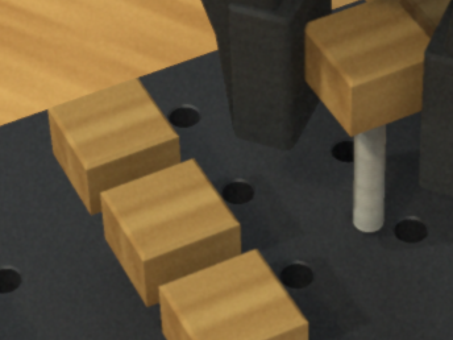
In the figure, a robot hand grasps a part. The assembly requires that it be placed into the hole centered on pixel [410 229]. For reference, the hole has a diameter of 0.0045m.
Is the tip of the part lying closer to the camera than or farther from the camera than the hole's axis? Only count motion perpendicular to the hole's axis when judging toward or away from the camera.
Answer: Closer
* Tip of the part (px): [368, 221]
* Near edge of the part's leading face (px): [368, 232]
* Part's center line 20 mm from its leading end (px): [370, 113]
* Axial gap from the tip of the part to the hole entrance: 4.3 mm
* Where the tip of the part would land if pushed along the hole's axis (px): [368, 243]
